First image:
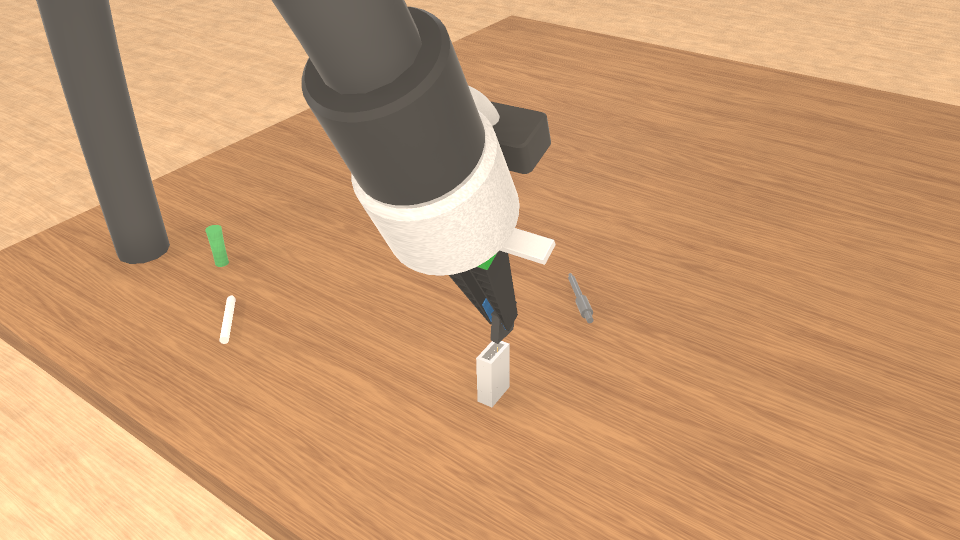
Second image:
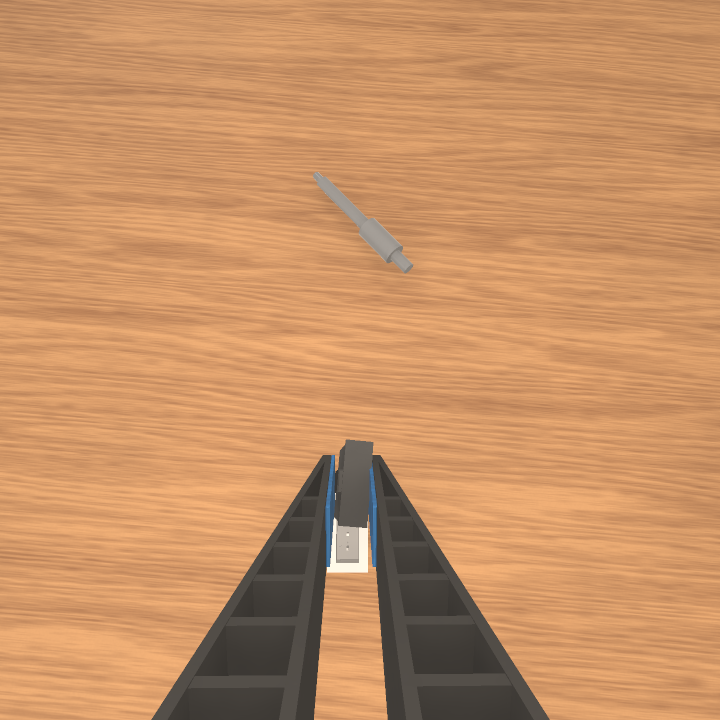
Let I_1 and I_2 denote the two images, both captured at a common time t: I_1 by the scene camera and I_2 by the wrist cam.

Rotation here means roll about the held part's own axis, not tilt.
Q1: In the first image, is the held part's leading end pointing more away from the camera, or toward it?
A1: away
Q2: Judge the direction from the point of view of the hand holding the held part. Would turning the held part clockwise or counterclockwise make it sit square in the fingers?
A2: counterclockwise
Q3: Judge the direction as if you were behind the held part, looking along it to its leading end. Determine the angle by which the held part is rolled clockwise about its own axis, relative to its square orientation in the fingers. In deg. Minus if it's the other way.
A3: 4.8
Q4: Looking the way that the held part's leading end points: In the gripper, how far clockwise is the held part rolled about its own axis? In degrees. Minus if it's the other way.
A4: 4.8
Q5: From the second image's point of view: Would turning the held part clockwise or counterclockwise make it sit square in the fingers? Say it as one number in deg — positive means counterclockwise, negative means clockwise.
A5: 4.8
